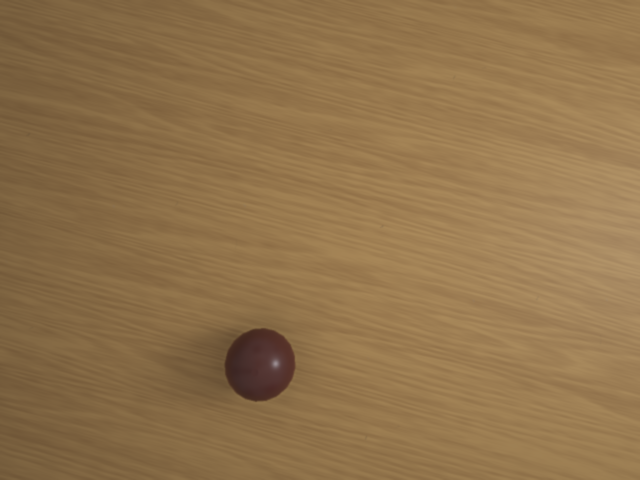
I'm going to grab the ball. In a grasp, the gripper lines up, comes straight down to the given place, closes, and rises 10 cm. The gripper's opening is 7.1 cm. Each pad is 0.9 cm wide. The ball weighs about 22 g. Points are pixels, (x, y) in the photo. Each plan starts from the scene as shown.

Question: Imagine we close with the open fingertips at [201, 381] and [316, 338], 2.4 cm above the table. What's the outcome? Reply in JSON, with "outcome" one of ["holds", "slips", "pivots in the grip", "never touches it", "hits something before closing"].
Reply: {"outcome": "holds"}

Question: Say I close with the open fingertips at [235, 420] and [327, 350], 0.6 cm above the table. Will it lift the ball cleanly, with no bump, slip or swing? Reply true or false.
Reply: false

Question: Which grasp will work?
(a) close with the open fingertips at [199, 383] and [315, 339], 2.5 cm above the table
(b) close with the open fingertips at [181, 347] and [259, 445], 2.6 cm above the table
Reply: (a)

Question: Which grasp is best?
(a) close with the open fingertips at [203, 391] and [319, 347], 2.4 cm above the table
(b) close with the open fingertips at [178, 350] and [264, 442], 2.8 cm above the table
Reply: (a)

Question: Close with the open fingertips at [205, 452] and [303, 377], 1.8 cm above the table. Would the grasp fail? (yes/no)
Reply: yes

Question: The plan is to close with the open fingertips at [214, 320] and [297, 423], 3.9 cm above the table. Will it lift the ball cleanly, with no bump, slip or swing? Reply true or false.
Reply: false

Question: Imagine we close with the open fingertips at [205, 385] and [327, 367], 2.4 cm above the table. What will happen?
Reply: It's held firmly, and lifts cleanly.

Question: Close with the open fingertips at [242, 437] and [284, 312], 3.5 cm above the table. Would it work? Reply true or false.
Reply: false

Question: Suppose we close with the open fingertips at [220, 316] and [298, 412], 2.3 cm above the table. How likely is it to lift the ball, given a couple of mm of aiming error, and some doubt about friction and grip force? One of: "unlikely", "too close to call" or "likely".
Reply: likely
